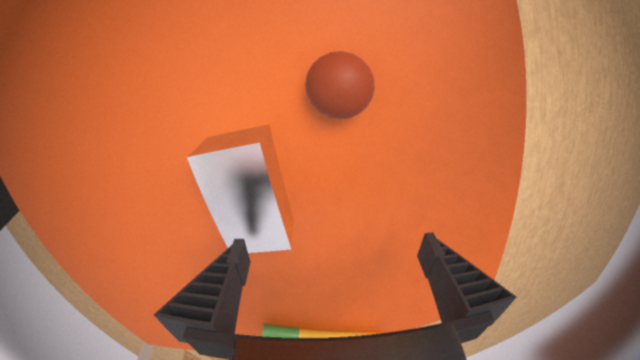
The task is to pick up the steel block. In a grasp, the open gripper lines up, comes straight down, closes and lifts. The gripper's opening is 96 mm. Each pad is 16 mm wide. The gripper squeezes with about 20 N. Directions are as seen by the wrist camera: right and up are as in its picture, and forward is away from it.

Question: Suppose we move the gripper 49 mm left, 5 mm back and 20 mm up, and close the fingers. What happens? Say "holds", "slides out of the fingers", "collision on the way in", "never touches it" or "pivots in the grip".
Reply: never touches it

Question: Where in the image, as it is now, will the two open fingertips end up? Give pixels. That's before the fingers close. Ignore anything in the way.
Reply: (165, 212) and (335, 213)

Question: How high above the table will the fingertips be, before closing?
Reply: 31 mm

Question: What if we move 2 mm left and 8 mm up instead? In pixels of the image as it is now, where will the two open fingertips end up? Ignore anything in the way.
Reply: (244, 235) and (418, 230)

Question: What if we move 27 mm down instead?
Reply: (251, 294) and (416, 287)

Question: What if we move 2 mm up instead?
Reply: (247, 246) and (420, 241)

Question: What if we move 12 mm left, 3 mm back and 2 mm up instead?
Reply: (225, 246) and (401, 243)

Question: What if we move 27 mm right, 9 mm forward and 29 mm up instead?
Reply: (298, 196) and (455, 192)
